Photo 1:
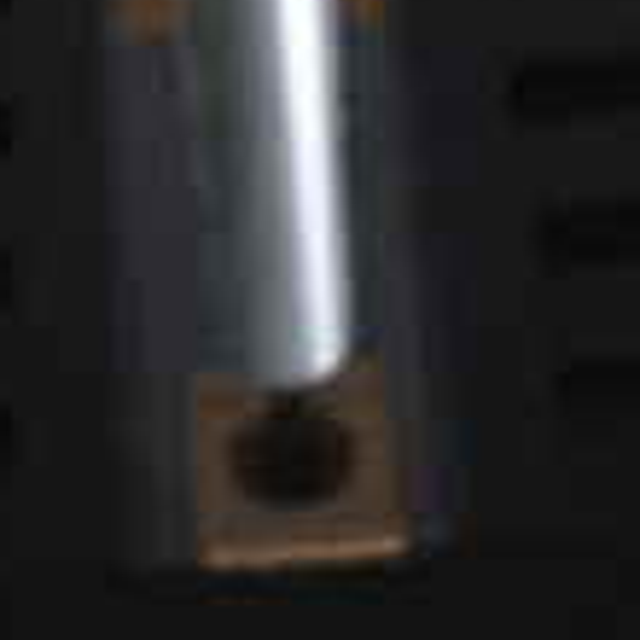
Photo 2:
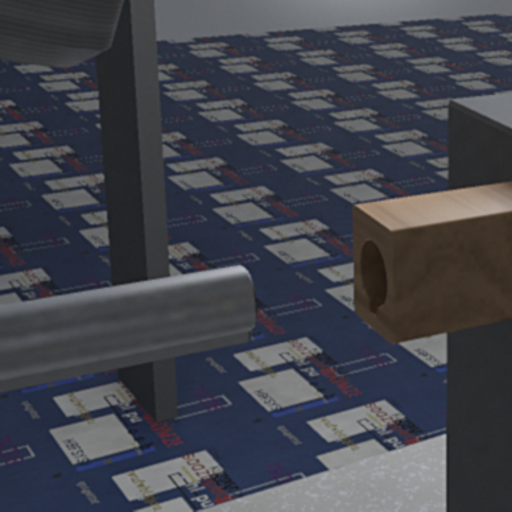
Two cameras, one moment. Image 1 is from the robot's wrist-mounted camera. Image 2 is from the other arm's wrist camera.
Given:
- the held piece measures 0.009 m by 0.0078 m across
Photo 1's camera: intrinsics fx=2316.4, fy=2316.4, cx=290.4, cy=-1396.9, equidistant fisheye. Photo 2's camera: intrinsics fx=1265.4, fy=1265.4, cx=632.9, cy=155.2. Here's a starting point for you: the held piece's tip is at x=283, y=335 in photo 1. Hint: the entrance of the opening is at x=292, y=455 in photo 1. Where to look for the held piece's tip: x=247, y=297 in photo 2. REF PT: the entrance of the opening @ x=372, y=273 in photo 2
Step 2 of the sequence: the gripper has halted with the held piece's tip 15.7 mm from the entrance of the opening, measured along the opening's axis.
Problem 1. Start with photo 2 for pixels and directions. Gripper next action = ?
It's lined up and straight, so slide it straight in.
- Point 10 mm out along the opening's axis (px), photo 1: x=286, y=382
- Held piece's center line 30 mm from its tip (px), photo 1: x=258, y=40
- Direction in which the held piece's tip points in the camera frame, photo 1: [0.04, 0.96, 0.26]
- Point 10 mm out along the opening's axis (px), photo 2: x=294, y=287
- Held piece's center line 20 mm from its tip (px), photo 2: x=63, y=331
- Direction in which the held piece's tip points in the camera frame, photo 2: [0.82, -0.12, 0.56]
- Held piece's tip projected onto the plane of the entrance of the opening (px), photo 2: x=372, y=274
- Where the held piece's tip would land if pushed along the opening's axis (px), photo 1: x=293, y=453
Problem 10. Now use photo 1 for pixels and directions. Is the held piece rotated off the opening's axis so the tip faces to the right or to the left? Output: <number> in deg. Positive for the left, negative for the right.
0
